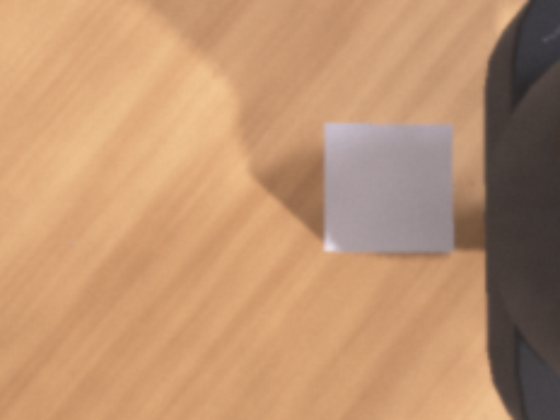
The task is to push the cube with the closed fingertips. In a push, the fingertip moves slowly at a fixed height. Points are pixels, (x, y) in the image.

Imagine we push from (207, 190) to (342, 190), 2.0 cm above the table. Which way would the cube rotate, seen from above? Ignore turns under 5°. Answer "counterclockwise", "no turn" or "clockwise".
no turn
